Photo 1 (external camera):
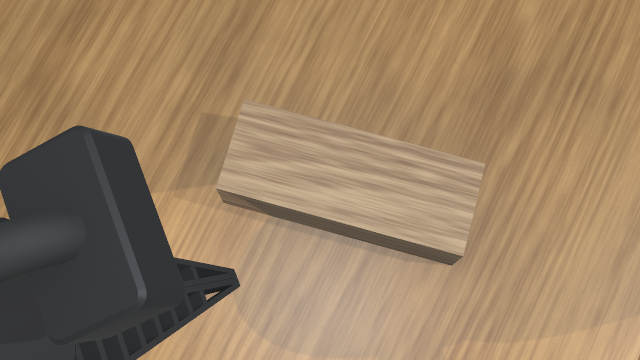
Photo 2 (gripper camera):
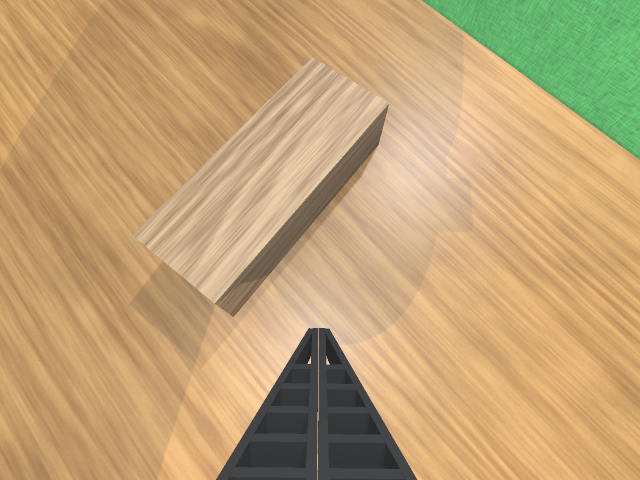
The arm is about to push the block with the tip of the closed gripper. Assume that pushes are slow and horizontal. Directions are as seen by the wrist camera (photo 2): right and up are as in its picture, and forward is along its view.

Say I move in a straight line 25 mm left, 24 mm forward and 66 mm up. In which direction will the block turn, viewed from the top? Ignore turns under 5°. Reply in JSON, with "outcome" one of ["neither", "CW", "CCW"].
{"outcome": "CW"}

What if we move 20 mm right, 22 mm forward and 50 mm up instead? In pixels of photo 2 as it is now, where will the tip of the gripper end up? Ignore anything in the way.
(359, 222)
